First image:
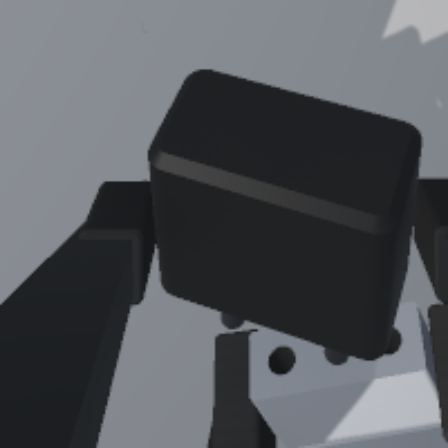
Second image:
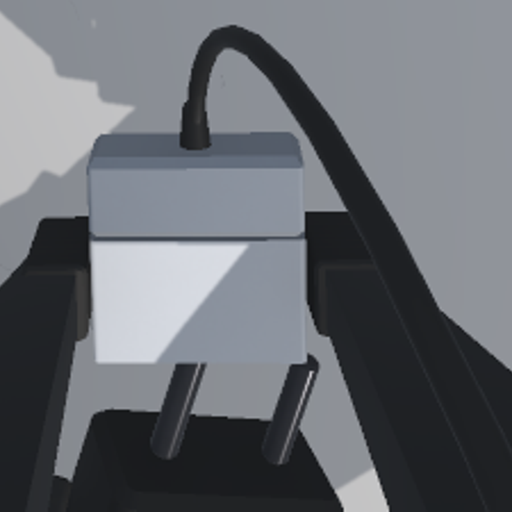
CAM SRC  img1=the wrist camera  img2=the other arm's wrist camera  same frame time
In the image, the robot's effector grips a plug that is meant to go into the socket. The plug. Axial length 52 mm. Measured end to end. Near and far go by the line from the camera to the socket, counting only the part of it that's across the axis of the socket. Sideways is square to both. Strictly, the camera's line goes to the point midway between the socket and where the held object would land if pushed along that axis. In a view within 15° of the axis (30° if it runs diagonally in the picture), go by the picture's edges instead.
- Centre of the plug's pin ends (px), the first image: (284, 336)
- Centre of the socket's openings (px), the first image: (334, 350)
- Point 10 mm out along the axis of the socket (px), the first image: (317, 320)
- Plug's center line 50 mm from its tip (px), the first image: (285, 147)
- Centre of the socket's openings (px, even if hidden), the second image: (200, 340)
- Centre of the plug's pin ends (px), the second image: (253, 353)
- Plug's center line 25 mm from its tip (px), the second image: (204, 496)
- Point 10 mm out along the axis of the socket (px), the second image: (201, 403)
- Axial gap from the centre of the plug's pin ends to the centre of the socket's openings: 3 mm
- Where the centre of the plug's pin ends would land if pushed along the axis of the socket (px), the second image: (252, 332)
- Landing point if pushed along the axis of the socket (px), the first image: (290, 346)
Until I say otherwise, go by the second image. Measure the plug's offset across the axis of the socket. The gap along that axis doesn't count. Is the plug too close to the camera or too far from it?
Too far
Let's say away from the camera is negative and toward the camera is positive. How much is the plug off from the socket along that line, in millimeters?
-2 mm
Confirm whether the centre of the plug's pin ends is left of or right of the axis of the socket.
Right
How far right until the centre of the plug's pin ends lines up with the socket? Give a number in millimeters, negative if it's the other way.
-8
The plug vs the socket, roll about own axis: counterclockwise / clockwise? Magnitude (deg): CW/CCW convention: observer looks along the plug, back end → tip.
Clockwise, 20°
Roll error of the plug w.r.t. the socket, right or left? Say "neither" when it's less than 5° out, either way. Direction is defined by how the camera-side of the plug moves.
Right
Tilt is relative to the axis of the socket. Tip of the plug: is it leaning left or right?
Right.
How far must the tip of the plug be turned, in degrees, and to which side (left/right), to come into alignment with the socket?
18 degrees, left
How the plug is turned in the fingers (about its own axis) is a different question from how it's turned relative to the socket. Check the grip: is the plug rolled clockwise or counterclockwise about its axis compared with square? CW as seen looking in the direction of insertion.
Clockwise
